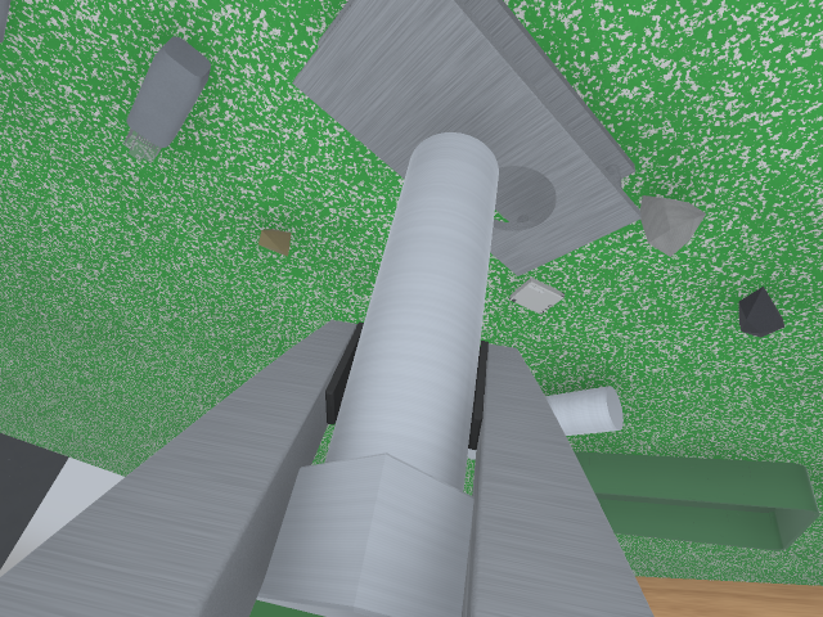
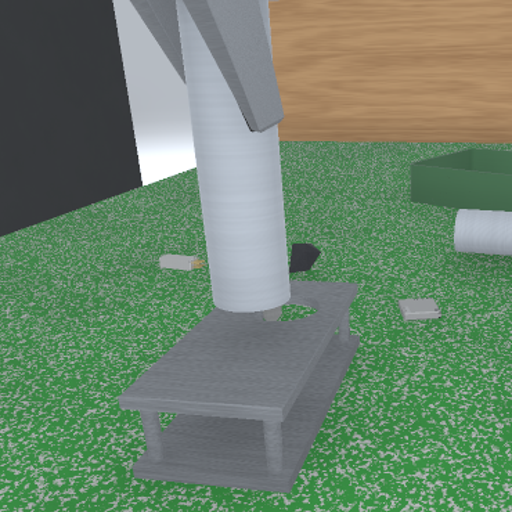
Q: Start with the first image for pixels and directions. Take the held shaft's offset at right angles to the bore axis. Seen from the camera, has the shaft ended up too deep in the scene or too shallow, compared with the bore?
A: Too shallow
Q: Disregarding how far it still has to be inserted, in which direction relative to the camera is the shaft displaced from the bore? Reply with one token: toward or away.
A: toward
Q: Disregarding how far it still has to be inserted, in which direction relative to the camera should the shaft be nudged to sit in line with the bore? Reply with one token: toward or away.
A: away
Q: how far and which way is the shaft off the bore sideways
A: 19.2 mm left
